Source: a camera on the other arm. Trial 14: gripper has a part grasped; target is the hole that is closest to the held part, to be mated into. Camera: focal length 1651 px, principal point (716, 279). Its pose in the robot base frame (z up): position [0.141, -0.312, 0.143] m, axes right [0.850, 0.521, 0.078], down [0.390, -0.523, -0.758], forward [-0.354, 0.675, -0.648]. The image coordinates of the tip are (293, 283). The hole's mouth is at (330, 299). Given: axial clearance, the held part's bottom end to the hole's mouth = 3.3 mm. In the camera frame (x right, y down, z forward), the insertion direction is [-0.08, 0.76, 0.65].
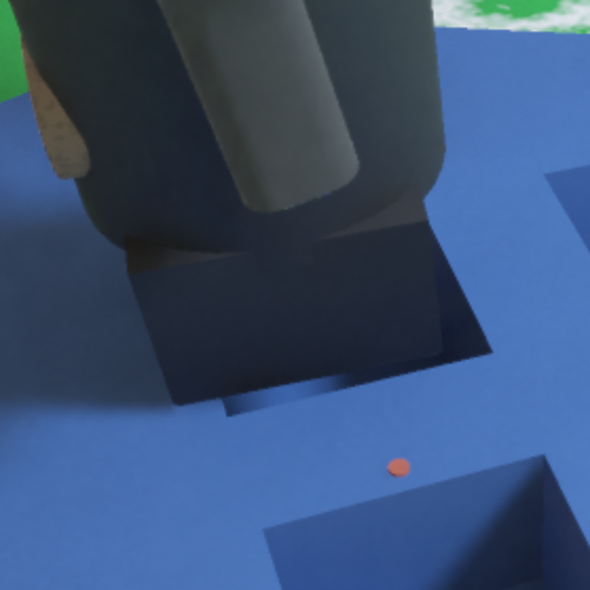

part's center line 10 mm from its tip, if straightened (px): (284, 207)

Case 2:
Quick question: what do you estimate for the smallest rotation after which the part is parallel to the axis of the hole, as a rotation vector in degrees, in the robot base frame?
[-10, -5, 0]

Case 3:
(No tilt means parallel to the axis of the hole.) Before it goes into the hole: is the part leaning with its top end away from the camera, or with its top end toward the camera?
toward

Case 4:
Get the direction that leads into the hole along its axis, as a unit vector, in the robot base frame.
[0.00, 0.00, -1.00]
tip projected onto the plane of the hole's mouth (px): (296, 307)
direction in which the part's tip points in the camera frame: [-0.07, 0.61, 0.79]
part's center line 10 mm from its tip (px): (280, 221)
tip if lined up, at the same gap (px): (327, 275)

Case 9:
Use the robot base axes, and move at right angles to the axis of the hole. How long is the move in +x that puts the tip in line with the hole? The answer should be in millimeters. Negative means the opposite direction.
1.9

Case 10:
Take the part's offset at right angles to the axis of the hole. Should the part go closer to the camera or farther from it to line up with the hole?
Farther

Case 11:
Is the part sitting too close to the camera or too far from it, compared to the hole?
Too close

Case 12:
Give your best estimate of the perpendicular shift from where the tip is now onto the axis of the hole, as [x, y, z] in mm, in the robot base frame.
[1.9, 3.0, 0.0]
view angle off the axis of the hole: 49°
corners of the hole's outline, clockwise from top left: (173, 248), (417, 199), (493, 353), (227, 417)

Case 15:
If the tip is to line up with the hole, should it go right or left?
right

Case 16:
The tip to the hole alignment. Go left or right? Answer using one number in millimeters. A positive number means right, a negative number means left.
3.5

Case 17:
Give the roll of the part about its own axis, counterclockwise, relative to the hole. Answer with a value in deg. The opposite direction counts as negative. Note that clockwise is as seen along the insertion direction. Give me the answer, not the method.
-7

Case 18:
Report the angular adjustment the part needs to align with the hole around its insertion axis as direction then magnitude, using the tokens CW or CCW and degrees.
CCW 7

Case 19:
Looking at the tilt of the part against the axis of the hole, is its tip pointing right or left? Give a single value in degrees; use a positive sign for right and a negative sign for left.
3

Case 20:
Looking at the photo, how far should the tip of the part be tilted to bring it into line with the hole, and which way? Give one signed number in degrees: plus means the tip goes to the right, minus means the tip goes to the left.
-3°
